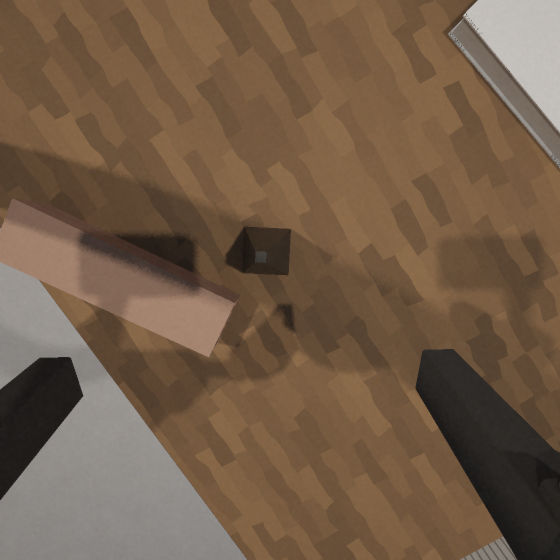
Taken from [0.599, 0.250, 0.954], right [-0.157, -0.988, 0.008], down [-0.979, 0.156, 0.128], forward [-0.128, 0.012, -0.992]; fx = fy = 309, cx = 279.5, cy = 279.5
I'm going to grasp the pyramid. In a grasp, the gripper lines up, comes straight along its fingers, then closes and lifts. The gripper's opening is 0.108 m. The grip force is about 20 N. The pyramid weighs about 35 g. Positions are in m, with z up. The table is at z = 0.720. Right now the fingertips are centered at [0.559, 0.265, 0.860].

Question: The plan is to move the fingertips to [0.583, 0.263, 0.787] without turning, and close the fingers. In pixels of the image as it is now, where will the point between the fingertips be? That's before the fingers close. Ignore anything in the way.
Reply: [257, 273]

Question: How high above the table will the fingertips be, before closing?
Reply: 0.067 m

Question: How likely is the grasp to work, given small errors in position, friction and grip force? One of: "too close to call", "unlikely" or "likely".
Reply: likely

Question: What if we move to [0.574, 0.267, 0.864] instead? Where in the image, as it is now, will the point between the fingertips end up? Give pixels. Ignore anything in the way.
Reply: [231, 333]

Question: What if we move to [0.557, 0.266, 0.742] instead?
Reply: [263, 303]
